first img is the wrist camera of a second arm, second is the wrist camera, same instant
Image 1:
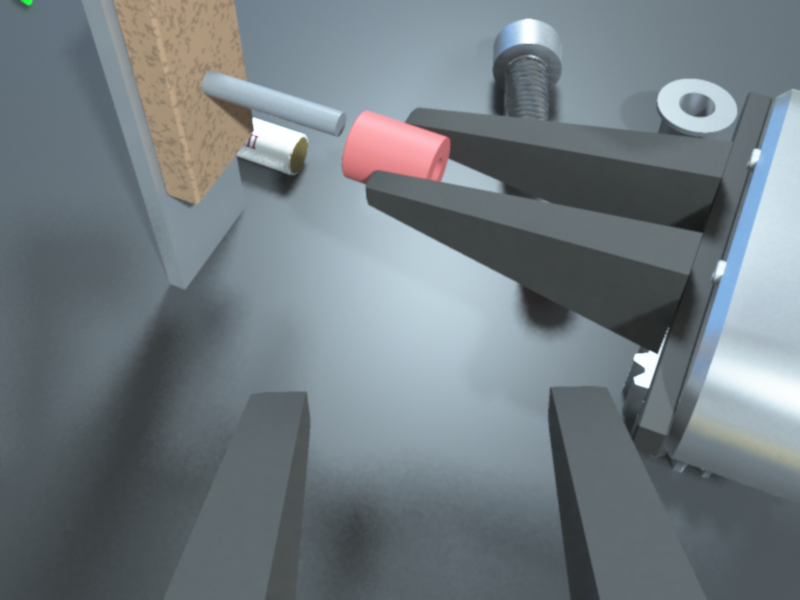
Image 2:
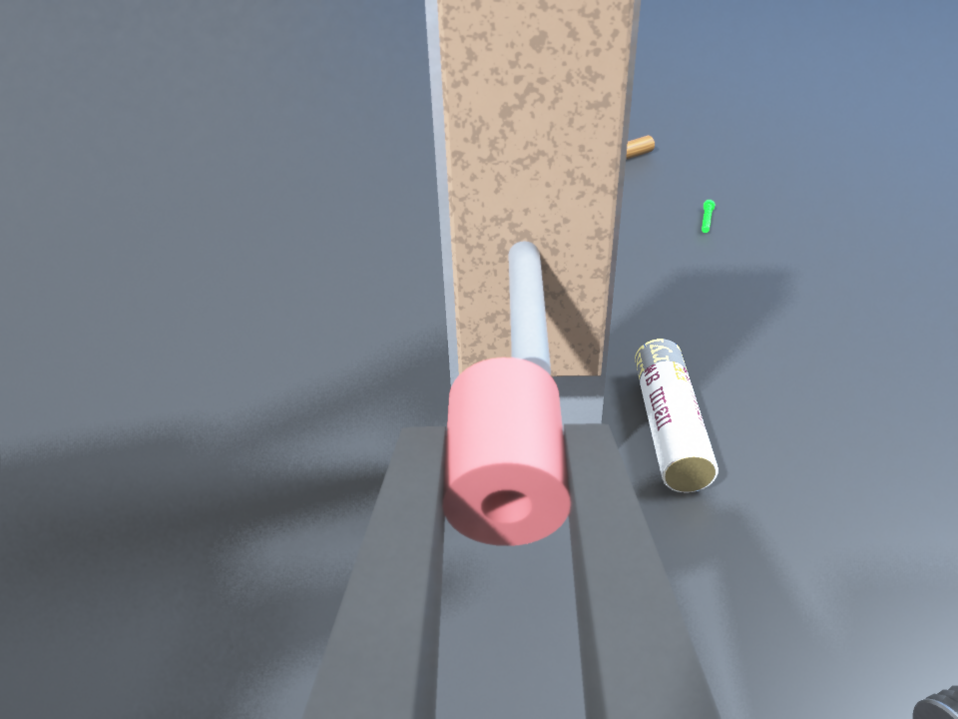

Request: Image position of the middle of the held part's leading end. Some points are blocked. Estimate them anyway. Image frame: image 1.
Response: [356, 144]

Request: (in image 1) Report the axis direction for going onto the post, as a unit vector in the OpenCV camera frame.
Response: [-0.91, -0.33, 0.24]

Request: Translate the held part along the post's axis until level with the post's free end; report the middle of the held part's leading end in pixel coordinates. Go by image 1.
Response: [332, 136]

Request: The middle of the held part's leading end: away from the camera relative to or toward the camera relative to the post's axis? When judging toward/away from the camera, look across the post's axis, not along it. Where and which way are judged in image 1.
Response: Toward

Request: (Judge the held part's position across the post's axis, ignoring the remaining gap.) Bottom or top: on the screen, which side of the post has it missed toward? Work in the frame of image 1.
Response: bottom

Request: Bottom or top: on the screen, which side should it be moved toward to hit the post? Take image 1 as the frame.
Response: top

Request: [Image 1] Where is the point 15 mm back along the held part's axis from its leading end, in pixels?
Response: [412, 163]

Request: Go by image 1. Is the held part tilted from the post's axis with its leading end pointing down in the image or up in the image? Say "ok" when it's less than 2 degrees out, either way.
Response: ok

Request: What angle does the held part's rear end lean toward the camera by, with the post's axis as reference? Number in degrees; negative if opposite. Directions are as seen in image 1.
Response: -1.4

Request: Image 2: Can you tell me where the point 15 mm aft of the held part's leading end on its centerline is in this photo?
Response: [505, 470]

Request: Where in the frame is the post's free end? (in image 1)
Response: [340, 124]

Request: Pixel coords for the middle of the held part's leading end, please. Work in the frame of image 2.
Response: [504, 398]

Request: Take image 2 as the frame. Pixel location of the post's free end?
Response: [531, 372]

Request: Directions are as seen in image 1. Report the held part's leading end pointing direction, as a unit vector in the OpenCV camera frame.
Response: [-0.91, -0.34, 0.21]

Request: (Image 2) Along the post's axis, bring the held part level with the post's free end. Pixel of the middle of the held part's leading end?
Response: [503, 373]

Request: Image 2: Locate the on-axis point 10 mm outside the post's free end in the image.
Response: [534, 413]

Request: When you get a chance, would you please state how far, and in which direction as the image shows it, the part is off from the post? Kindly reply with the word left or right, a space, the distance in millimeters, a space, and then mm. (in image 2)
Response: left 4.5 mm
